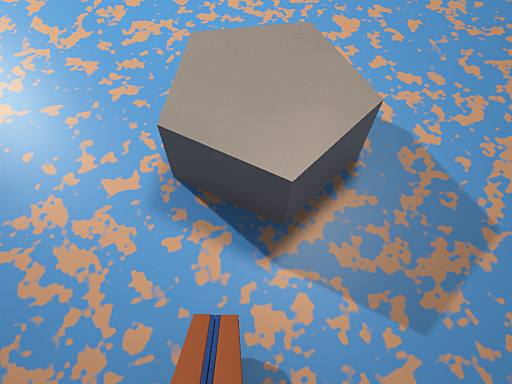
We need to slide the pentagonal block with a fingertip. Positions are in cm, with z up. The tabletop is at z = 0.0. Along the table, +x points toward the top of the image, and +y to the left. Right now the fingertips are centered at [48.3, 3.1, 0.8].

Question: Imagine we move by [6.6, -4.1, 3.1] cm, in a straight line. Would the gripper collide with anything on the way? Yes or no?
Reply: Yes

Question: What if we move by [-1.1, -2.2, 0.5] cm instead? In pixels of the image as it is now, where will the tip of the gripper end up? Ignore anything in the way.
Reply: [286, 363]

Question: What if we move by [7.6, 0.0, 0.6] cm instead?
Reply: [225, 131]

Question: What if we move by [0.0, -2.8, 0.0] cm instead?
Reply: [301, 327]
